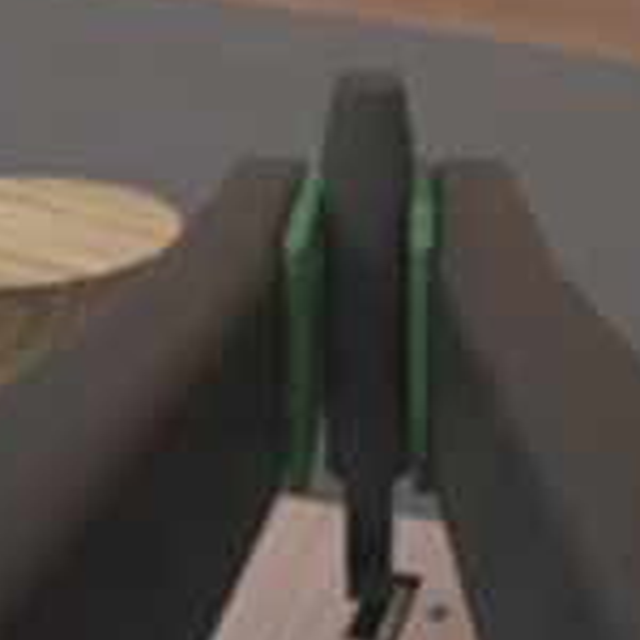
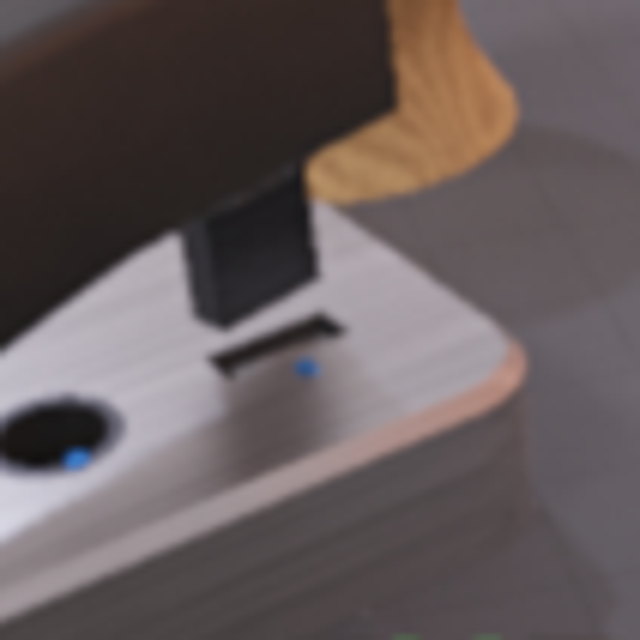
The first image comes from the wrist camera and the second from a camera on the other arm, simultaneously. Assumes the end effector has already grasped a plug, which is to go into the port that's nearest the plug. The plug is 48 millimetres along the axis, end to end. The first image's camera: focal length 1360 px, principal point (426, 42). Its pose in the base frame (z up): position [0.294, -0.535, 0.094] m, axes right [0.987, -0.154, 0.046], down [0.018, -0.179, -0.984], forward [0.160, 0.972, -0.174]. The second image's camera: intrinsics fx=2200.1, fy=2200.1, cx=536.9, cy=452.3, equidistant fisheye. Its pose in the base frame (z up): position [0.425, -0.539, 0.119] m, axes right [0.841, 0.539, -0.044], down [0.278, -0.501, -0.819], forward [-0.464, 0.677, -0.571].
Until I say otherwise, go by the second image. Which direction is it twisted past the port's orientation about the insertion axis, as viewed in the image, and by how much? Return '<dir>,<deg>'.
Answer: counterclockwise,13

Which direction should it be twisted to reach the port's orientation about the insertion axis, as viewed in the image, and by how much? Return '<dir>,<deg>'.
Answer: clockwise,13

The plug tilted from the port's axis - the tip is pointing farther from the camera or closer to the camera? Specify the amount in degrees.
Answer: closer, 2 deg

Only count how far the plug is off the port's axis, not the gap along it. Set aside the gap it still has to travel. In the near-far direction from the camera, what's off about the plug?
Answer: It's too far from the camera.
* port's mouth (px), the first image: (384, 606)
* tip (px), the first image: (371, 567)
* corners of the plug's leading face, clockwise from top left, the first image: (351, 535), (396, 535), (393, 603), (344, 603)
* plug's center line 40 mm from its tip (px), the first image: (368, 165)
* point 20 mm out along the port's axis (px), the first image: (393, 414)
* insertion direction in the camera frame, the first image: [-0.05, 0.98, 0.17]
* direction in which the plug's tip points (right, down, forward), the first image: [0.00, 0.99, 0.16]
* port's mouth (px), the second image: (276, 344)
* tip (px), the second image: (258, 300)
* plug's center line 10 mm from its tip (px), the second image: (242, 199)
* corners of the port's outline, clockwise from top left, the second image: (201, 357), (322, 309), (351, 332), (228, 381)
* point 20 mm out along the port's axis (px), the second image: (251, 144)
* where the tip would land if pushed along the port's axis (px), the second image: (263, 340)
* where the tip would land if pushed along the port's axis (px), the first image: (369, 607)
